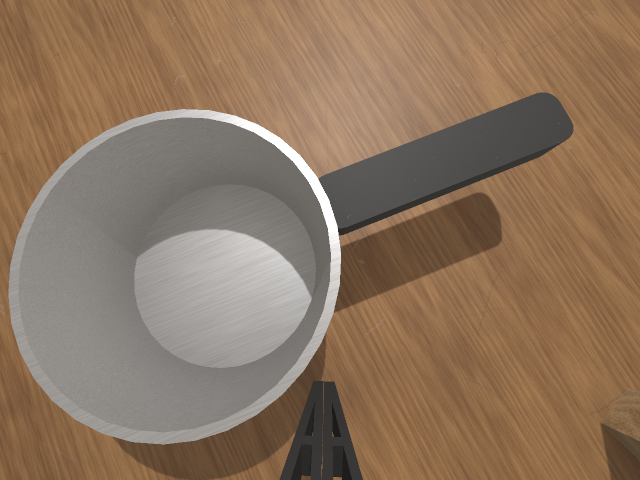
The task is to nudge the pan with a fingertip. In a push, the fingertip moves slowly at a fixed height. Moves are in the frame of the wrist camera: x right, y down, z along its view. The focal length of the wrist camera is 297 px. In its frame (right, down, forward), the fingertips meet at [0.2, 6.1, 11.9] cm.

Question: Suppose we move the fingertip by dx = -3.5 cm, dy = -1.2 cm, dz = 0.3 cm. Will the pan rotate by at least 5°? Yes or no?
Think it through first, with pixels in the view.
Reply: The push goes from [323, 391] to [239, 359].
In the view, it goes mostly left.
The center of mass is at [225, 262]. Projected to the push's height, it's at [218, 260].
The push's line passes below the center of mass.
Pushing left, below the center of mass, turns it clockwise.
Answer: Yes

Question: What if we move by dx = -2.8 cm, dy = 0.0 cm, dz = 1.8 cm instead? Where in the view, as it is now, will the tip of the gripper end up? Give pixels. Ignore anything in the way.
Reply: [262, 370]

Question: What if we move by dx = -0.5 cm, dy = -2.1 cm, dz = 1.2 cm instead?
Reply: [311, 330]

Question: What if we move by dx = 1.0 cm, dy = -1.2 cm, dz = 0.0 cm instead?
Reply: [348, 360]

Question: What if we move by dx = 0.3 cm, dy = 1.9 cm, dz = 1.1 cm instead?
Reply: [331, 422]
